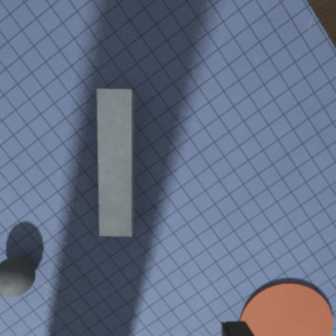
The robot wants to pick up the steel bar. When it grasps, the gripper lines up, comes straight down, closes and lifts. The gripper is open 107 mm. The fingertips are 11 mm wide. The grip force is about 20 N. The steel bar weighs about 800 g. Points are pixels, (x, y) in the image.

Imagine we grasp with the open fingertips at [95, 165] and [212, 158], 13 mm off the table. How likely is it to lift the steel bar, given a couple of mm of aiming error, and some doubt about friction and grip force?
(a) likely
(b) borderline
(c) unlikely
a
